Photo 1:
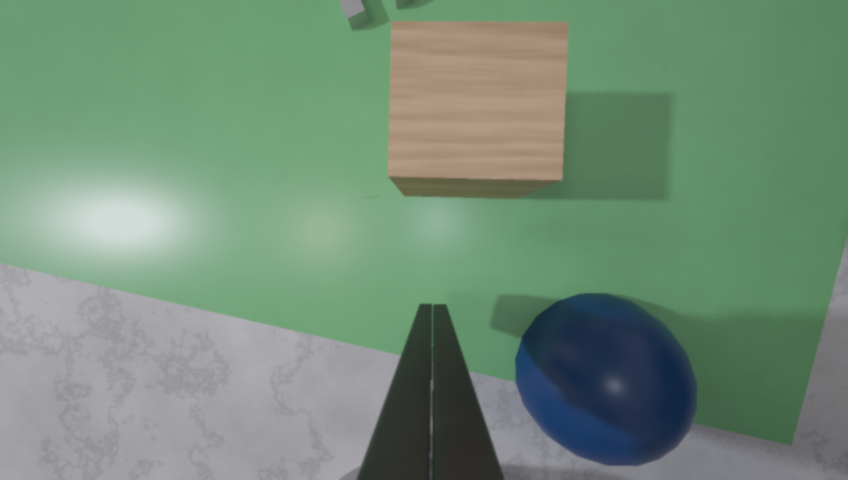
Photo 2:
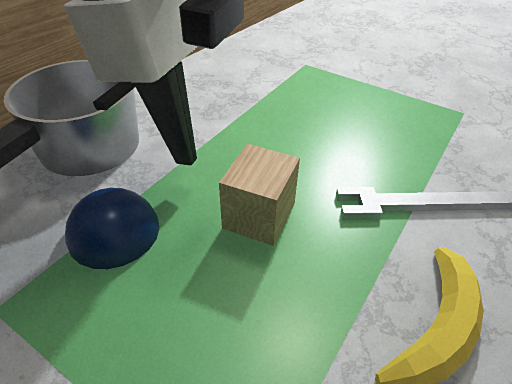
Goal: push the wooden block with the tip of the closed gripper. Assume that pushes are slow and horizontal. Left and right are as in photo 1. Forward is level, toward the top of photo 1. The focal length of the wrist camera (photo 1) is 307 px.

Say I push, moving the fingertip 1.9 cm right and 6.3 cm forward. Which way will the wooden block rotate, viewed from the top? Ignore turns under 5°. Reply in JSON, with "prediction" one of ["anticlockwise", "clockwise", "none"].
{"prediction": "anticlockwise"}

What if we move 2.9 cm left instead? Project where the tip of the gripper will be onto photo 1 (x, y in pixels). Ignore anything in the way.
(358, 321)

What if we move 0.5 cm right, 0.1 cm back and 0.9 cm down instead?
(445, 318)
